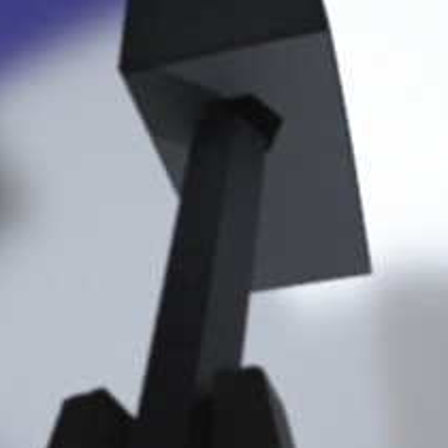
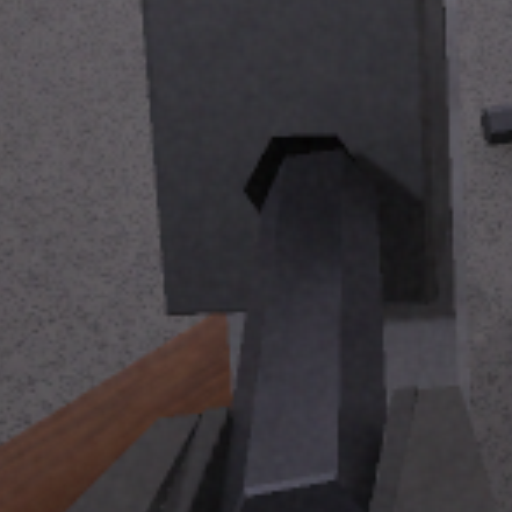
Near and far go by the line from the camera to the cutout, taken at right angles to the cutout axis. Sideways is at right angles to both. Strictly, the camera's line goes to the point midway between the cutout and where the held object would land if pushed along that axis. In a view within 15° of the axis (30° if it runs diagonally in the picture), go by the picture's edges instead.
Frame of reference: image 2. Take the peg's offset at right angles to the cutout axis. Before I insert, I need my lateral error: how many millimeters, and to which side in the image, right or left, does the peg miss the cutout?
1.6 mm, right

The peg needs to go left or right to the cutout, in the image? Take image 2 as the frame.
Left

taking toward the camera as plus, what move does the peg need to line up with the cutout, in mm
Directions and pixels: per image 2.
-0.7 mm

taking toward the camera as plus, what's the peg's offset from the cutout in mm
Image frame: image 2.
+0.7 mm

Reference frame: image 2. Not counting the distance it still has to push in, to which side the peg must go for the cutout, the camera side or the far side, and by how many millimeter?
To the far side, 0.7 mm.

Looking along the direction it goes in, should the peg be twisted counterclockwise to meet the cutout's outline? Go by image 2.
No.

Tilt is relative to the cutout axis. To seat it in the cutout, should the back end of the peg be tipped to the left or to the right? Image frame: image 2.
left

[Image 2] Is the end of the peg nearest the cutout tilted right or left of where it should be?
left

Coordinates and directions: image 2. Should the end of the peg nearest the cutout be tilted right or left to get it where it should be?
right
